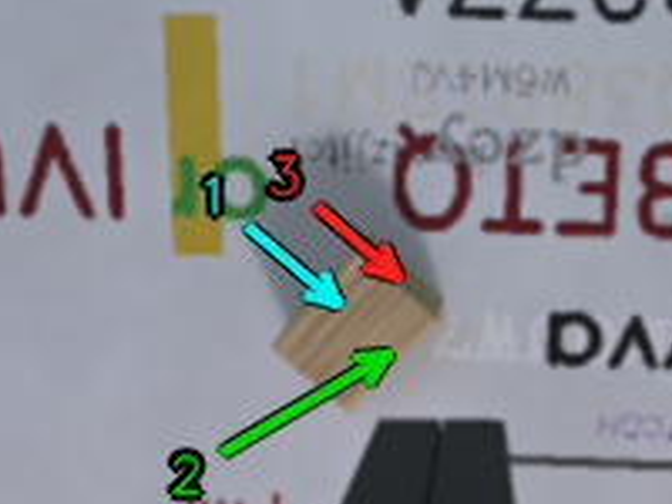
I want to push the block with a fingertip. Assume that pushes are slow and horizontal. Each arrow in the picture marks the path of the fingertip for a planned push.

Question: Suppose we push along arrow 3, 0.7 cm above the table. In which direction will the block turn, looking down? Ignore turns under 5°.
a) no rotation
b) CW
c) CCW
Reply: b
